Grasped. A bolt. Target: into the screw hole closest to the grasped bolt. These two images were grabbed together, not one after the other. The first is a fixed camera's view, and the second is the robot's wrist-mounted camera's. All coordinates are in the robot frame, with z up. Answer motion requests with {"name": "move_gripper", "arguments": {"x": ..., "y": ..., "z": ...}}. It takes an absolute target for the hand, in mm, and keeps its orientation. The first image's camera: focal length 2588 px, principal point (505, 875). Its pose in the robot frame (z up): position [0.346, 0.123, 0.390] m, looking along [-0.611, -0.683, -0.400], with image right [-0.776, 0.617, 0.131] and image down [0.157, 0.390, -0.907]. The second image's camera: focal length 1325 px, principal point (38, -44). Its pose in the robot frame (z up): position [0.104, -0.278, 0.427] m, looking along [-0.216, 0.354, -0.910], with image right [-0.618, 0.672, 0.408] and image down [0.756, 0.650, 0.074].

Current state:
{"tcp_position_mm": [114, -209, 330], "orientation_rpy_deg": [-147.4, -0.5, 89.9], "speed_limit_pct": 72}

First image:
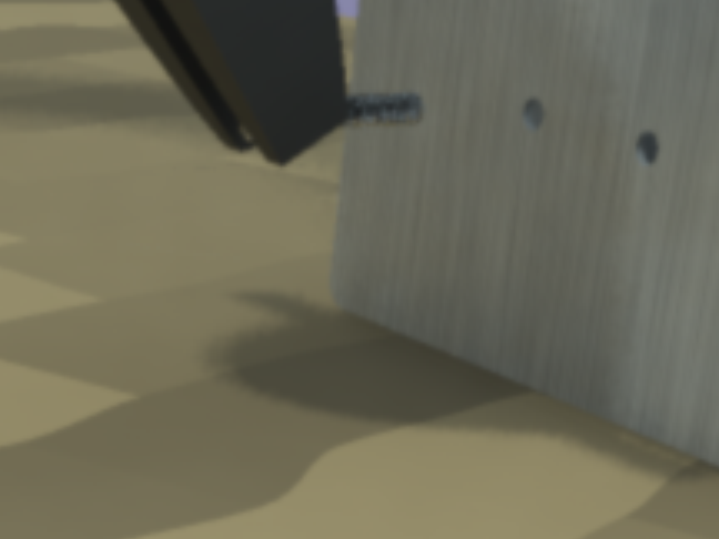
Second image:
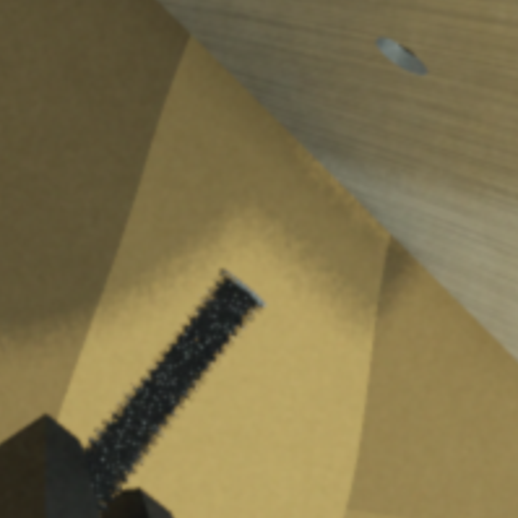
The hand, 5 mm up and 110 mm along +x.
{"name": "move_gripper", "arguments": {"x": 224, "y": -209, "z": 335}}

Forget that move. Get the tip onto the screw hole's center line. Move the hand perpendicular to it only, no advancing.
{"name": "move_gripper", "arguments": {"x": 114, "y": -209, "z": 330}}
